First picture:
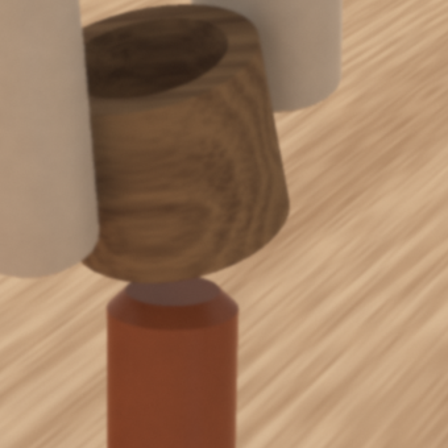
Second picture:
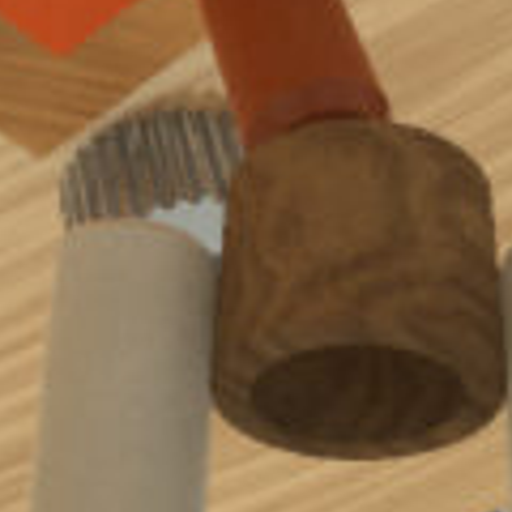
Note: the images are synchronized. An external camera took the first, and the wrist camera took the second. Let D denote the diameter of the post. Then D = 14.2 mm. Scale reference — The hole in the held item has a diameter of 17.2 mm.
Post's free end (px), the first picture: (172, 289)
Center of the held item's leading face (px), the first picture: (180, 223)
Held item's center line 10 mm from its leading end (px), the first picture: (163, 141)
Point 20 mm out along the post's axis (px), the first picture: (174, 107)
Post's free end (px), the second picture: (324, 148)
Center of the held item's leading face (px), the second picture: (358, 202)
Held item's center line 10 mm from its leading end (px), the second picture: (358, 296)
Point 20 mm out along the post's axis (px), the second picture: (391, 320)
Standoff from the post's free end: 7.2 mm
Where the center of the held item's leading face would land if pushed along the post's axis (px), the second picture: (336, 145)
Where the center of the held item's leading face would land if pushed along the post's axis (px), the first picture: (180, 287)

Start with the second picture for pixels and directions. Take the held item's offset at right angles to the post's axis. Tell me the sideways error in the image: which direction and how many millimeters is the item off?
Right, 1.1 mm

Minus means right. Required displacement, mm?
1.1 mm

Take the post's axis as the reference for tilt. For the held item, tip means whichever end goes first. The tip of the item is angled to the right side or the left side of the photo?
It is angled to the right side.

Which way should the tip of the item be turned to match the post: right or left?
Left
